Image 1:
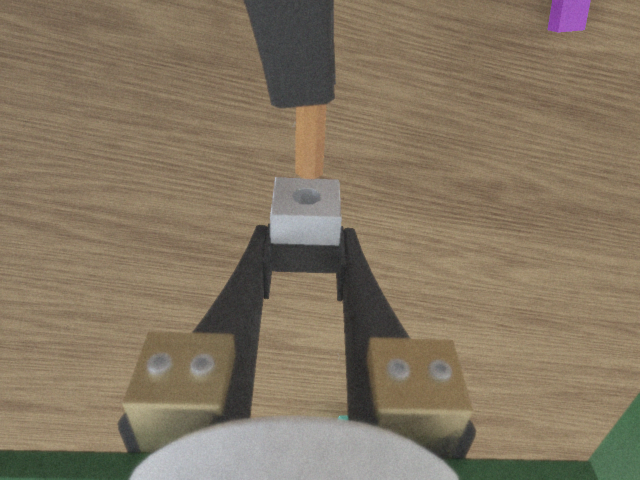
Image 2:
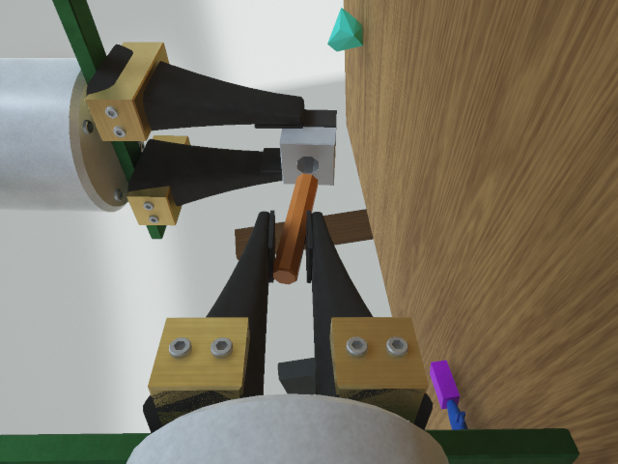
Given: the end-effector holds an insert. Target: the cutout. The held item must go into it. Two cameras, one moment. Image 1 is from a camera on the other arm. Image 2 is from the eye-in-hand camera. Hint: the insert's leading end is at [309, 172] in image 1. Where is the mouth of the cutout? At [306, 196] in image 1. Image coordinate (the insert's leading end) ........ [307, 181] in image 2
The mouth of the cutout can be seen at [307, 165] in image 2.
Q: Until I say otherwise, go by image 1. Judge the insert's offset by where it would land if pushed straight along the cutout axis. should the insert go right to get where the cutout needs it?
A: no
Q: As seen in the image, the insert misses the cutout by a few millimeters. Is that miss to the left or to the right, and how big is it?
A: To the right, 0.6 mm
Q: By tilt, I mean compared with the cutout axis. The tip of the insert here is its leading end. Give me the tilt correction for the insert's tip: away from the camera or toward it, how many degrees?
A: Toward the camera, 5°
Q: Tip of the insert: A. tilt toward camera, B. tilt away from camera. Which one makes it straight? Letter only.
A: A
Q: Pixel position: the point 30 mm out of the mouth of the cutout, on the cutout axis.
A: [309, 102]
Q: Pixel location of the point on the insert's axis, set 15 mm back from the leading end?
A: [310, 127]
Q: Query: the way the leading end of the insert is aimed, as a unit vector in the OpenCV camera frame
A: [-0.04, 0.71, 0.71]
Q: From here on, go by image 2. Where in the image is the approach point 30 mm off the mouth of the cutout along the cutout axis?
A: [301, 222]
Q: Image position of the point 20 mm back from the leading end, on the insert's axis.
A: [298, 219]
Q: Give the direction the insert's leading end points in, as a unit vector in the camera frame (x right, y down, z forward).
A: [0.16, -0.73, 0.67]
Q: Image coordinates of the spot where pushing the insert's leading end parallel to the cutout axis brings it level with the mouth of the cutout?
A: [309, 166]
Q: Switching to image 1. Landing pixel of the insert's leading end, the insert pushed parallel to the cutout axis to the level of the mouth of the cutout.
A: [308, 195]
